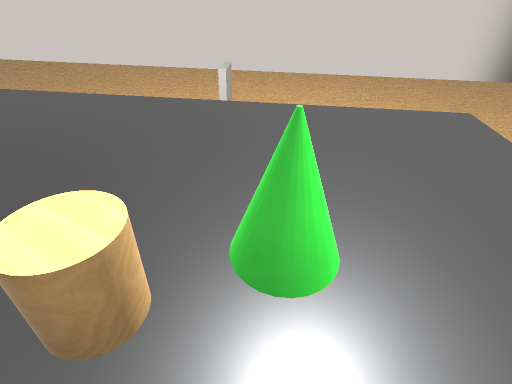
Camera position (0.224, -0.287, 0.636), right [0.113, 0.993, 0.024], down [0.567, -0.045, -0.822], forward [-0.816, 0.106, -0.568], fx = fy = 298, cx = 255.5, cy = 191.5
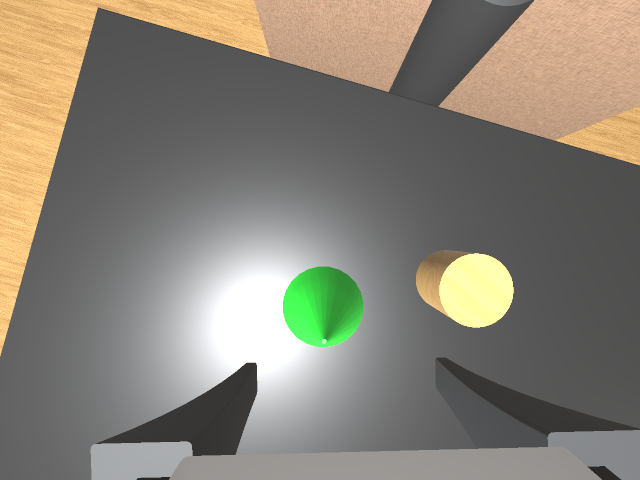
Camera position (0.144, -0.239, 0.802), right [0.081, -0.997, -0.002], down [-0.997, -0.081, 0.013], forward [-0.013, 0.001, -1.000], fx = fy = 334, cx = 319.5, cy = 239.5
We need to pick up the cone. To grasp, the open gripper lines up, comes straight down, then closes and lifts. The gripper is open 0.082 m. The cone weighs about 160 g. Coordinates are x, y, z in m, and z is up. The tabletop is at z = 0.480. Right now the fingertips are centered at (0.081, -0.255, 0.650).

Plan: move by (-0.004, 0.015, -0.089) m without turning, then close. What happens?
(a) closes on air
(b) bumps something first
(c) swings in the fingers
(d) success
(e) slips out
d

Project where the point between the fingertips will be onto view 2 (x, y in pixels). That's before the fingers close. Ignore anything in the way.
(315, 327)
